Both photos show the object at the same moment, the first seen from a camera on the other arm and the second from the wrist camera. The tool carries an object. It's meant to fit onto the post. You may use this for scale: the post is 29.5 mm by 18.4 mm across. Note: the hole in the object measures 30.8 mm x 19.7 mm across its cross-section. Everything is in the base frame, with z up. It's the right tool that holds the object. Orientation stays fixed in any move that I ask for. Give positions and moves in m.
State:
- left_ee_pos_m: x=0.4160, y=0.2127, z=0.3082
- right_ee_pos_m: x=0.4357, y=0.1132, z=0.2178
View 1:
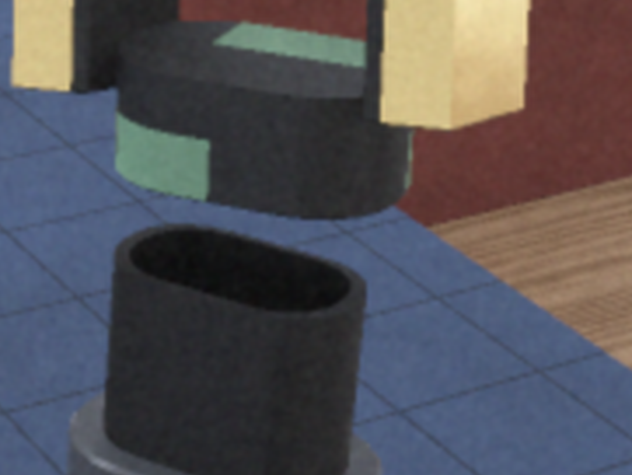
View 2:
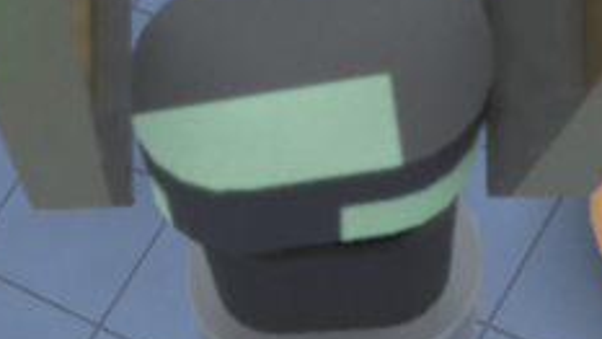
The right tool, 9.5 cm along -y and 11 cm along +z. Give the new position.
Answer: x=0.4357, y=0.0182, z=0.3278
